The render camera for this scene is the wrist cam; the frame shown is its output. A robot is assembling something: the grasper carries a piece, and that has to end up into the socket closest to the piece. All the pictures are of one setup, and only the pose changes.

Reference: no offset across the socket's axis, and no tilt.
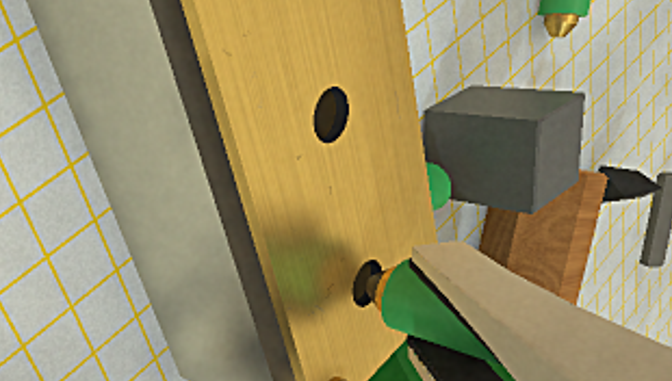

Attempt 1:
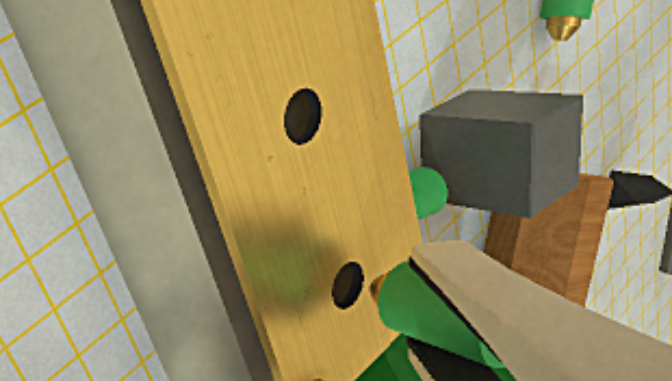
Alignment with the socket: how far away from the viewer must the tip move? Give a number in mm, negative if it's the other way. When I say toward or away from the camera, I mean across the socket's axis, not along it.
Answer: -5
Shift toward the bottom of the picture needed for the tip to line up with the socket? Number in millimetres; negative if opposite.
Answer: +1
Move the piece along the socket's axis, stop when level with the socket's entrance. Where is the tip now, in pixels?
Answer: (365, 283)

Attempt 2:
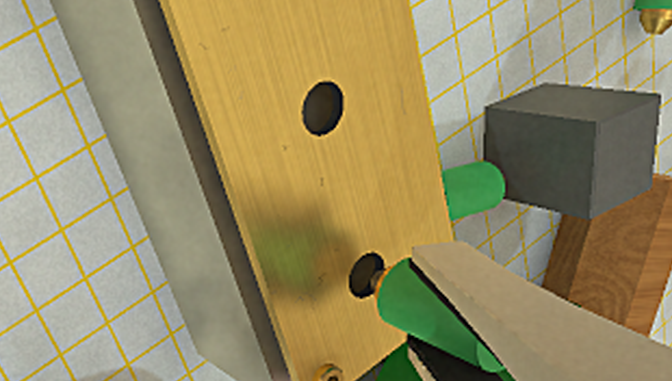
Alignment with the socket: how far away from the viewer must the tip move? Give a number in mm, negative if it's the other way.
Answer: 0
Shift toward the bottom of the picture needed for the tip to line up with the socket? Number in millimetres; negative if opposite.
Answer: 0
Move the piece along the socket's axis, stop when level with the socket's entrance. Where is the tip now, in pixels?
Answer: (366, 275)

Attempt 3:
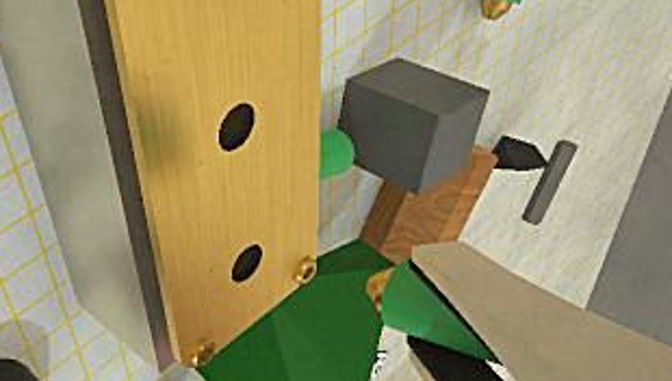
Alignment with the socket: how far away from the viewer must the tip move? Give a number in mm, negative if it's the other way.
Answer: +3
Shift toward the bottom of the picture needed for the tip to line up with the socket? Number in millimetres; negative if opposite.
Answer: +10
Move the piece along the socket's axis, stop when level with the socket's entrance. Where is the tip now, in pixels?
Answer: (265, 221)

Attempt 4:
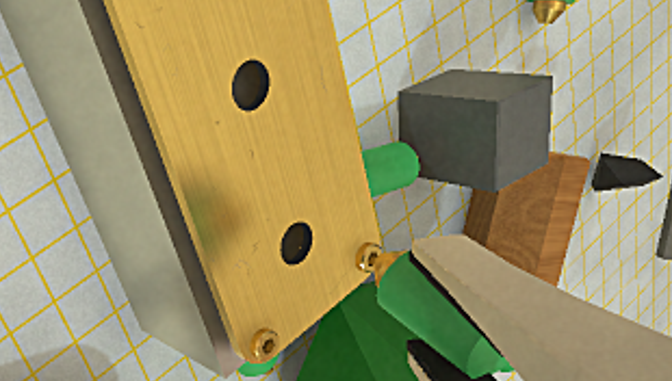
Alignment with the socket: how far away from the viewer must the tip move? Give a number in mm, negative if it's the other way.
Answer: -2
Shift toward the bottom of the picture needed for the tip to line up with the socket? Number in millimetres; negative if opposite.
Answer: +2
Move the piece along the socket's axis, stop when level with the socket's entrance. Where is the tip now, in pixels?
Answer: (305, 237)

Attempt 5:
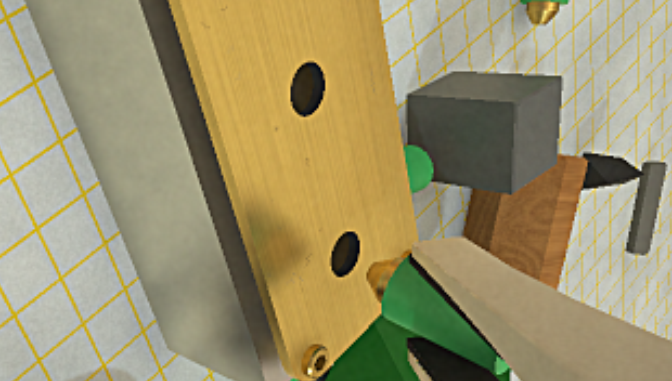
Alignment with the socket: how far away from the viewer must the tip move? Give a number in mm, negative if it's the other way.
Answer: +3
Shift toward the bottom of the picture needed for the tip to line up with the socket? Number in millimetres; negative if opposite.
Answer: -2
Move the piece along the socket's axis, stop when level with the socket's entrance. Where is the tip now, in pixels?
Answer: (335, 260)

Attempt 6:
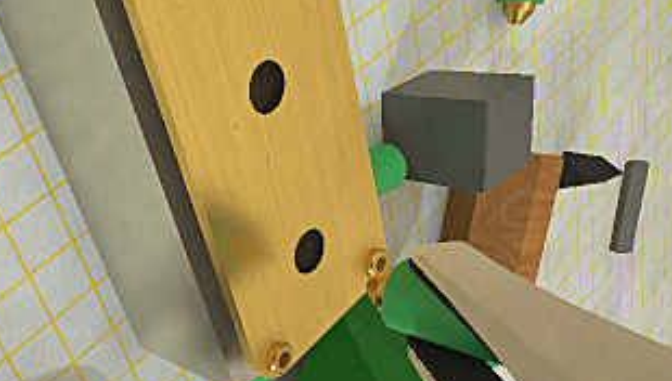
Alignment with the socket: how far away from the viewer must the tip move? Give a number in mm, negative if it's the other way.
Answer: -3
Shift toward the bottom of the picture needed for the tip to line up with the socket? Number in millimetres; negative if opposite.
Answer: -3
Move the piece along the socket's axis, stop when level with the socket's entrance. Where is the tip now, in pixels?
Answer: (315, 268)

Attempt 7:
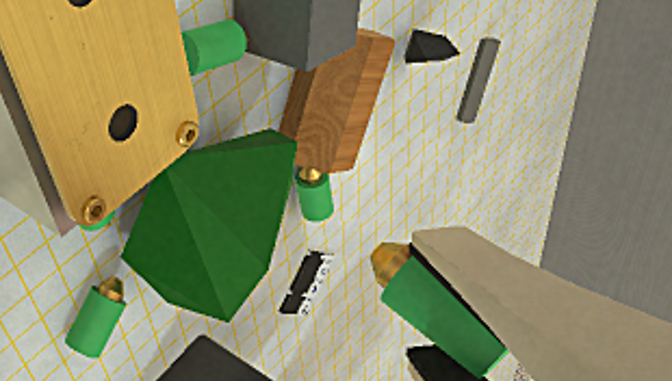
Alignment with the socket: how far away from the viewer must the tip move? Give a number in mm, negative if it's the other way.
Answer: -2
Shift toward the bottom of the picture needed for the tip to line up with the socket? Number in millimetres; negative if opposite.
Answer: -1
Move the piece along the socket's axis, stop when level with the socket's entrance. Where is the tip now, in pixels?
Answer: (126, 129)
